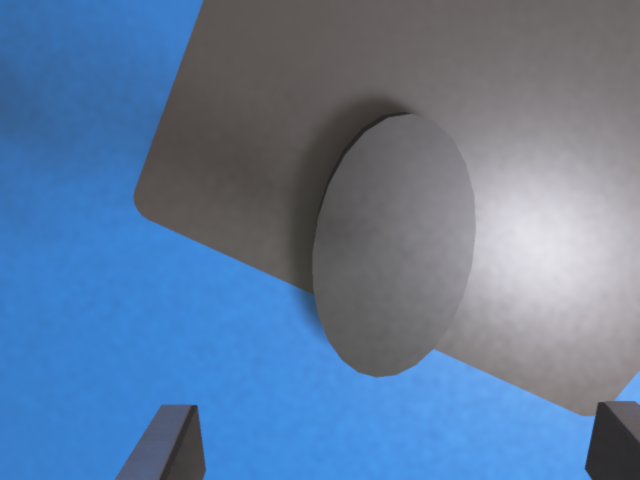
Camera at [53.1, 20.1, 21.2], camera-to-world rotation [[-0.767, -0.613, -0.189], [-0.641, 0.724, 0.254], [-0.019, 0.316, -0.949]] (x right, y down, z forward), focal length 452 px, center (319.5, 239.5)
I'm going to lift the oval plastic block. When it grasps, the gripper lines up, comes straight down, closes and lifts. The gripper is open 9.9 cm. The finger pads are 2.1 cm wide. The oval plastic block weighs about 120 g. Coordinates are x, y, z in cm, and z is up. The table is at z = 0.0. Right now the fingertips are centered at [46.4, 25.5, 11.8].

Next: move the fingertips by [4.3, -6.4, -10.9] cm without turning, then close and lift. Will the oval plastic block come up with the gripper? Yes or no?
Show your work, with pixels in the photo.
Open fingertips: [274, 110] and [504, 105]
Their height above the table: 0.9 cm
Way in: clear.
The fingers overlap it by 1.0 cm from their tips.
They only catch its edge, so the first finger pushes it aside.
Answer: No
